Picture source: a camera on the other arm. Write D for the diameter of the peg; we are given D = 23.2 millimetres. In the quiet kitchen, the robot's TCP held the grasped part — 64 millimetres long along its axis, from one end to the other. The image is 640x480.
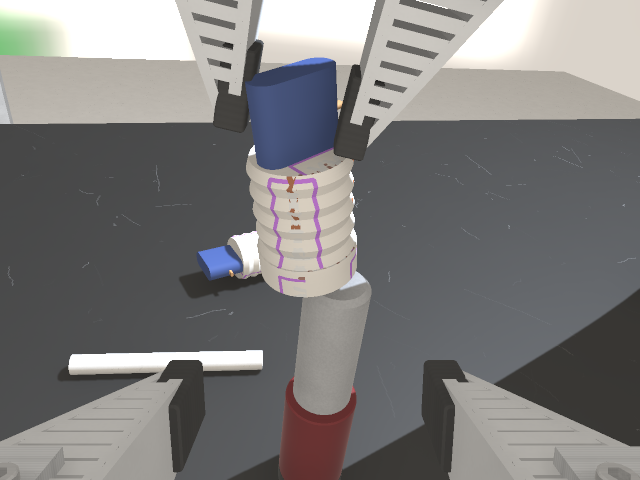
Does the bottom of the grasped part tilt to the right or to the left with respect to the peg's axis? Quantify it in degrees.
Right, 9°
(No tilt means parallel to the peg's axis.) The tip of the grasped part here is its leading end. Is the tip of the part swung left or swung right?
It's swung right.
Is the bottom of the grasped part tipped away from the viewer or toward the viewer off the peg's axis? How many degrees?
Away, 5°
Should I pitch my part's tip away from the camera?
No.
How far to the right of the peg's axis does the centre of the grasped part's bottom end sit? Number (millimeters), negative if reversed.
-10.7
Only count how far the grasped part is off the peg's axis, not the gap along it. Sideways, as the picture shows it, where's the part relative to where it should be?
Too far left
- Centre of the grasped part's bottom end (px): (309, 264)
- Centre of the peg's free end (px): (338, 282)
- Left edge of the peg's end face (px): (310, 278)
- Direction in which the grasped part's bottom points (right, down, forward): [0.06, 0.80, 0.60]
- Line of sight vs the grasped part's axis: 50°
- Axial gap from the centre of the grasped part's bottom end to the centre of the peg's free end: 5.5 mm
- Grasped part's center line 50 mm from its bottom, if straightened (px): (325, 119)
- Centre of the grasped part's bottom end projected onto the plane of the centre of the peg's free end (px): (307, 277)
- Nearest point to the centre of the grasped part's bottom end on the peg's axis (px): (340, 268)
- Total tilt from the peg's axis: 10°
